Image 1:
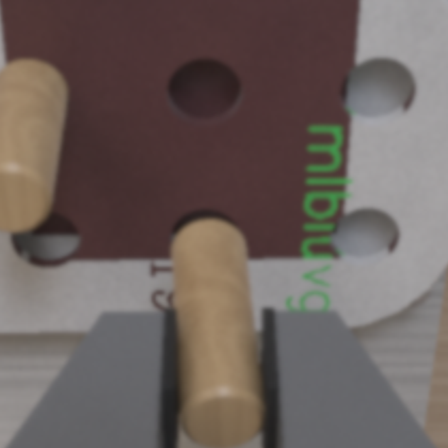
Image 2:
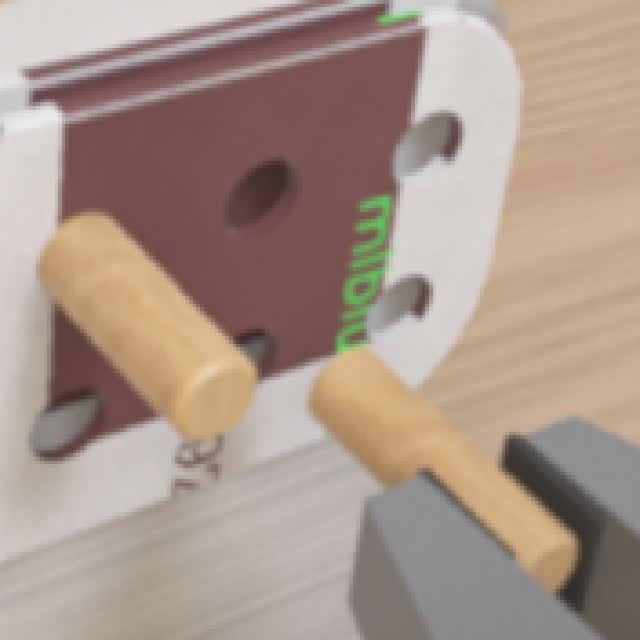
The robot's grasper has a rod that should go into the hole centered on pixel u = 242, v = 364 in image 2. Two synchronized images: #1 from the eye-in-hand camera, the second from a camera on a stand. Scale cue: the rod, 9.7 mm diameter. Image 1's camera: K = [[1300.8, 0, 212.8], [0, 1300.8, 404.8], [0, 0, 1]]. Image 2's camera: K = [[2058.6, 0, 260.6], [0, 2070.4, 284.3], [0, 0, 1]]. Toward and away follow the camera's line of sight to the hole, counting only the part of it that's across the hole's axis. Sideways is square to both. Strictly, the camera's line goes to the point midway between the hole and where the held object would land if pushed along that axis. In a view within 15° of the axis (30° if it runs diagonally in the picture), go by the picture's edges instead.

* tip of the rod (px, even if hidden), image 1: [208, 247]
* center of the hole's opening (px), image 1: [205, 238]
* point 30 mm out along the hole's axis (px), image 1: [207, 370]
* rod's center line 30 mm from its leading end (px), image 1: [221, 404]
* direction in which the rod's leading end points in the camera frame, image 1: [-0.05, -0.69, 0.73]
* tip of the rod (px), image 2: [338, 380]
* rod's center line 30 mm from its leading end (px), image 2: [523, 557]
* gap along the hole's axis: 16.6 mm
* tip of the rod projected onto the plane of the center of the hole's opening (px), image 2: [253, 296]
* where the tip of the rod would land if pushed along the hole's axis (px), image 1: [207, 180]
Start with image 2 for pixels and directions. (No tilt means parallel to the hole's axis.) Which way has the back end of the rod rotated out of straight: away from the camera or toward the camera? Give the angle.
Away from the camera, 3°
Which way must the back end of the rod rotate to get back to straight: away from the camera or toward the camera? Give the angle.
Toward the camera, 3°
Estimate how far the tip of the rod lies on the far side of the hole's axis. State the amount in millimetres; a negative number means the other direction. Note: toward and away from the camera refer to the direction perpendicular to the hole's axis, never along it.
-7.4
